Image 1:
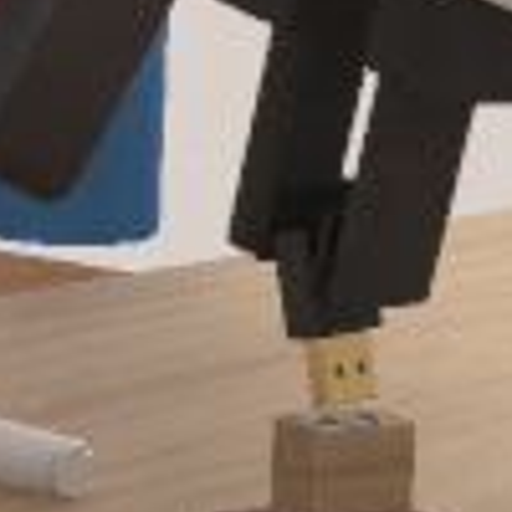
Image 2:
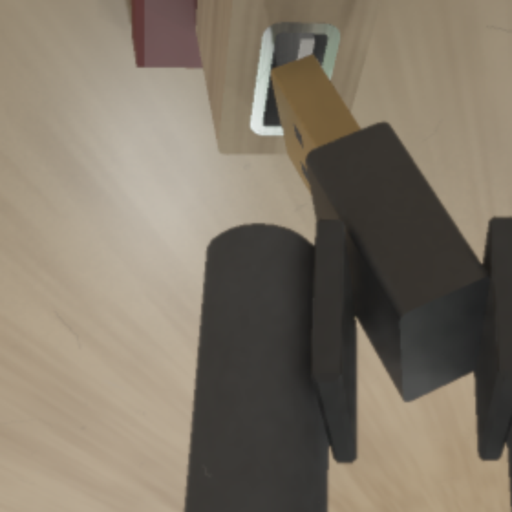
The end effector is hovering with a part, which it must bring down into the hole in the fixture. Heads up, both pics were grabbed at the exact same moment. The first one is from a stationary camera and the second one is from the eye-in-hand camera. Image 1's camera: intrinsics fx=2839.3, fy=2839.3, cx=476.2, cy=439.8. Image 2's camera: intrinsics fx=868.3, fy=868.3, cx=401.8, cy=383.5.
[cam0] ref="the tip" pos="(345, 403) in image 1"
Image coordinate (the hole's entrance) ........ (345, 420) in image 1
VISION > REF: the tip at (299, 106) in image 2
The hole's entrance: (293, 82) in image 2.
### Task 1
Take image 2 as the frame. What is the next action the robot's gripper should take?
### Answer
Tilt the part's rear end 13.8 degrees left, pivoting on its tip. Turn it 15.4 degrees clockwise, as seen from its rear end. Then slide it straight in.
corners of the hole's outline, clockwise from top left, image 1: (305, 420), (368, 415), (384, 421), (320, 426)
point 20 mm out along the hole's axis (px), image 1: (350, 305)
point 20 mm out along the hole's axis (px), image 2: (333, 247)
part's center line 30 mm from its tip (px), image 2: (442, 343)
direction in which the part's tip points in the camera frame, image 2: [-0.46, -0.80, 0.39]
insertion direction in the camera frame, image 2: [-0.23, -0.89, 0.40]
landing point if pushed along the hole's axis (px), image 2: (293, 82)
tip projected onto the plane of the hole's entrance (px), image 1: (345, 420)
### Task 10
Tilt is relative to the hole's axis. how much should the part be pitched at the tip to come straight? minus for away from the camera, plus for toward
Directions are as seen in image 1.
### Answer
-8.4°
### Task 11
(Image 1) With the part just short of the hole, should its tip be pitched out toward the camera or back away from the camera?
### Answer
Back away from the camera
